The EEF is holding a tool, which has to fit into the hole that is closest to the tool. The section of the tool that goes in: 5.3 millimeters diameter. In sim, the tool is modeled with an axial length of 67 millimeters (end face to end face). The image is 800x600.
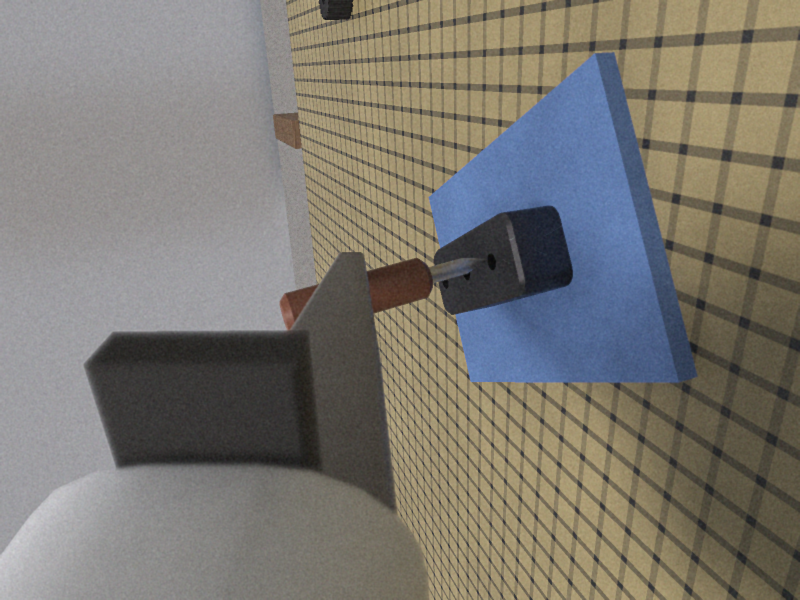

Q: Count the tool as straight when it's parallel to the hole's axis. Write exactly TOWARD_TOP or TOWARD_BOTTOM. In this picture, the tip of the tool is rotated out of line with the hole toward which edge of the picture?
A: TOWARD_TOP

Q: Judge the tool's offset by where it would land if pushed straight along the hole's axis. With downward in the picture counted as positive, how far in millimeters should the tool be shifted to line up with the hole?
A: +1.0 mm

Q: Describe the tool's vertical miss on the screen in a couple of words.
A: Too far up

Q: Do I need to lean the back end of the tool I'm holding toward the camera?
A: Yes.

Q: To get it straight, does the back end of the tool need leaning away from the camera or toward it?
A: Toward the camera

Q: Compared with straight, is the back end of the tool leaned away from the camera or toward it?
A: Away from the camera
